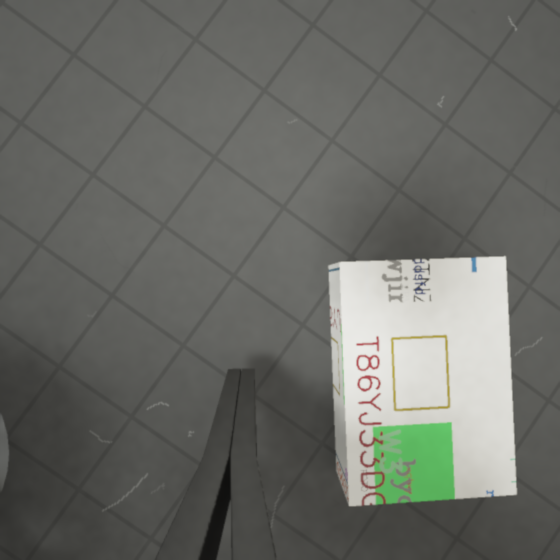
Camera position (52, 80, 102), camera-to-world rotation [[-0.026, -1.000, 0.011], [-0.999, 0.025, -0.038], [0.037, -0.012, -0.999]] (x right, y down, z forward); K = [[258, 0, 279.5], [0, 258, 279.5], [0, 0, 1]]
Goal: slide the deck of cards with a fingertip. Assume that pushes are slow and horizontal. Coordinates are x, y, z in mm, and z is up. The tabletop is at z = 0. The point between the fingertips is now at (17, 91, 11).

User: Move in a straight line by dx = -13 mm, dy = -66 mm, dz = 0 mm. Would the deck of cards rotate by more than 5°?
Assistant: Yes
